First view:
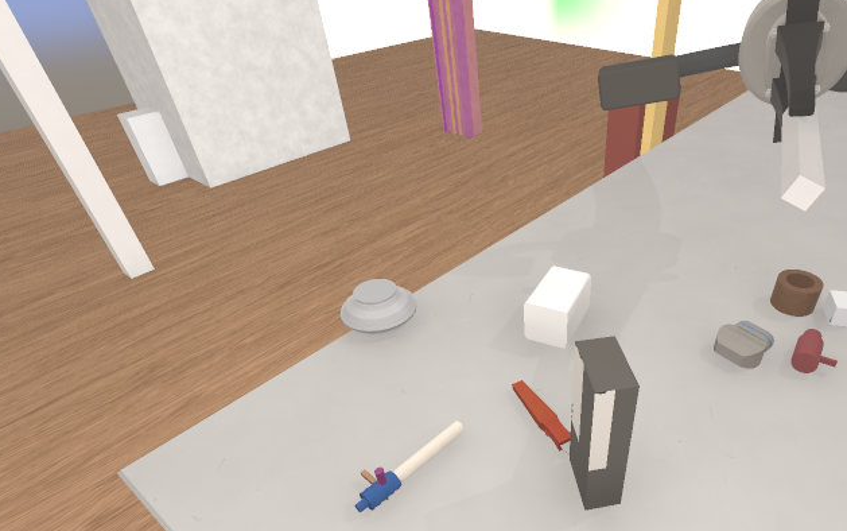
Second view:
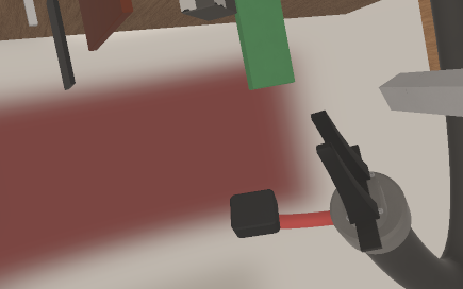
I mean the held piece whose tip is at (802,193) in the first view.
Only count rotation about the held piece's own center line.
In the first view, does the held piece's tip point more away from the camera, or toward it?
Toward

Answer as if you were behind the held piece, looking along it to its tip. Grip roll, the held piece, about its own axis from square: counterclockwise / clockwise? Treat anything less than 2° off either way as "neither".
Counterclockwise

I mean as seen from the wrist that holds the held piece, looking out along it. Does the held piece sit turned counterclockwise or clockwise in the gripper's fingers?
Counterclockwise

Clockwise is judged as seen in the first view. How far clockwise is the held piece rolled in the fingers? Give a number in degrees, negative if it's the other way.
+31

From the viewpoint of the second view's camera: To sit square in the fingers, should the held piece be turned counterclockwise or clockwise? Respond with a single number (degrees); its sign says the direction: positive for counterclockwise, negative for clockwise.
-31
